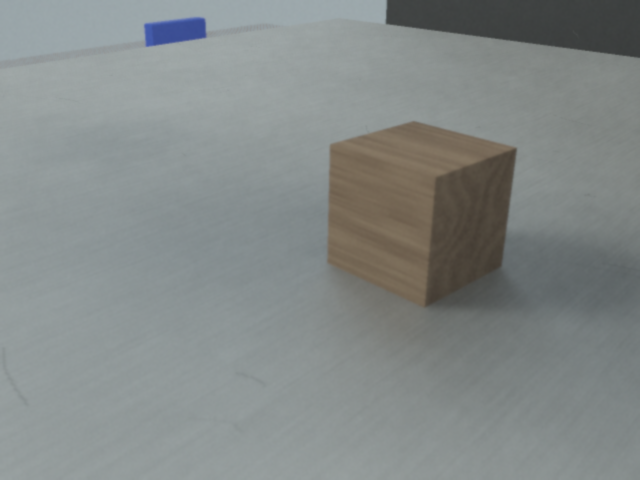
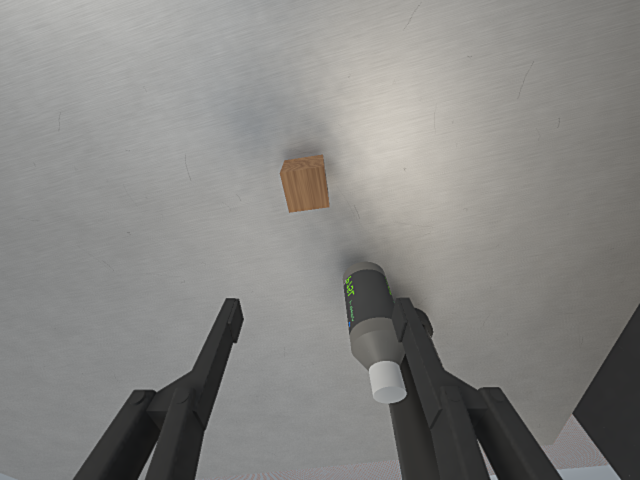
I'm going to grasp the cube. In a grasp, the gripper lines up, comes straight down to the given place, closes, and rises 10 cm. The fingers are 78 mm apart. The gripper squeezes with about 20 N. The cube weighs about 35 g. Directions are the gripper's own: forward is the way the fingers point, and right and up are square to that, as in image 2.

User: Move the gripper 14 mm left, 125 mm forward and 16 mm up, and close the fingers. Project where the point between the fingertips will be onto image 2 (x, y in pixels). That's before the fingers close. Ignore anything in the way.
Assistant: (301, 187)

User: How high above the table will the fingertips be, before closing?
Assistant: 41 mm

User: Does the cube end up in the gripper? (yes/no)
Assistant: no
